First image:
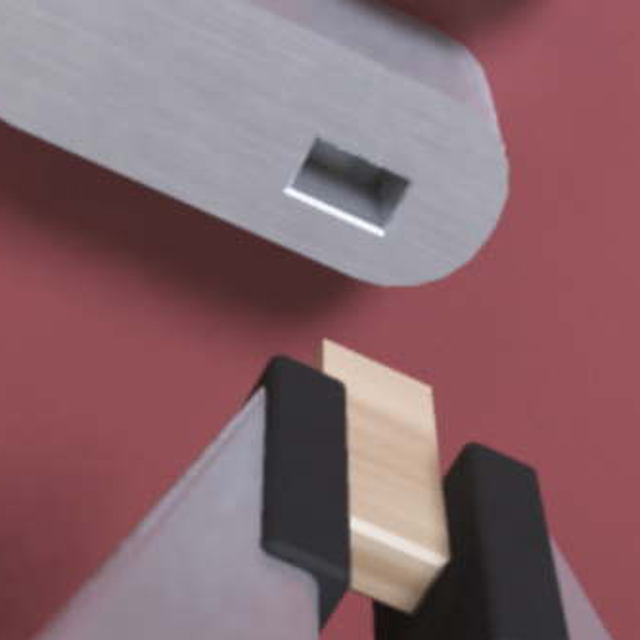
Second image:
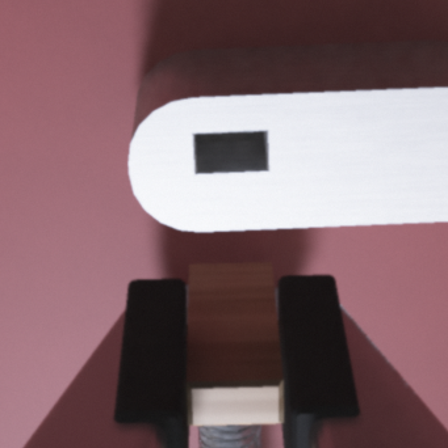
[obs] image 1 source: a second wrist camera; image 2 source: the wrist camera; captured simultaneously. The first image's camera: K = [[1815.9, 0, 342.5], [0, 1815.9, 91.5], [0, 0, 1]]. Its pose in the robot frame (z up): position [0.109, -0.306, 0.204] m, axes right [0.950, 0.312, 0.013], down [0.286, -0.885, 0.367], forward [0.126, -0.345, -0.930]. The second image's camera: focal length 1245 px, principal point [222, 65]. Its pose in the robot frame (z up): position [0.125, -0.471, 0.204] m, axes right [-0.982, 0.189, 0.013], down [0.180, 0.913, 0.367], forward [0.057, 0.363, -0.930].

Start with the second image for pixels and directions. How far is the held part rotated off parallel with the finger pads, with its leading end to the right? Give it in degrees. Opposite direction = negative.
0
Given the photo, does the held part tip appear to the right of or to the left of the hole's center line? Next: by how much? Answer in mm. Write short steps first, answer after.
Leading end at [230, 280], hole at [231, 152]
Gap along the axis ≈ 40.7 mm
Pushed straight in, it lands at [225, 148]
Its miss has a component of 5.1 px to the left
Scale that way ≈ 6.18 px/mm
Offset = 5.1 / 6.18 = 0.8 mm
Answer: left, 0.8 mm
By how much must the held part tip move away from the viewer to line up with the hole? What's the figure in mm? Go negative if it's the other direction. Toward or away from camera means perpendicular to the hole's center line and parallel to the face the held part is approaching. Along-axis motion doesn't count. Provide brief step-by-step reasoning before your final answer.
The second image: leading end at [230, 280], hole at [231, 152]
The first image: leading end at [361, 385], hole at [349, 186]
Let g be the gap along the axis, d the offset away from the second image's camera, and s the offset to the right in the second image
s ≈ -0.8 mm
In the second image it looks 16.9 mm out along the axis: 0.43 g + 0.9 d = 16.9
In the first image it looks 17.9 mm out along the axis: 0.42 g - 0.8 d - 0.44 s = 17.9
Solving: g = 40.6 mm, d = -0.6 mm
Answer: 0.6
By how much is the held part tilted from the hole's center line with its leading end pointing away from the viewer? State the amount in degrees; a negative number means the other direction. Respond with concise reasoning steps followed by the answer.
If it were straight, the held part would be seen about 31° from end-on
It's seen about 31° from end-on
Its tail end leans 31 - 31 = 0°
Answer: 0
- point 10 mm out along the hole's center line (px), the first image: [351, 225]
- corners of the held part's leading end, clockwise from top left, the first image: [326, 343], [421, 386], [395, 427], [301, 384]
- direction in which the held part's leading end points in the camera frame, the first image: [-0.01, -0.37, 0.93]
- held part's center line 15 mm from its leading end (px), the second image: [233, 346]
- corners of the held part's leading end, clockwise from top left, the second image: [193, 265], [267, 263], [267, 295], [194, 297]
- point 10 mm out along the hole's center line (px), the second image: [232, 180]
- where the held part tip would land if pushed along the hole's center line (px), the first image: [353, 195]
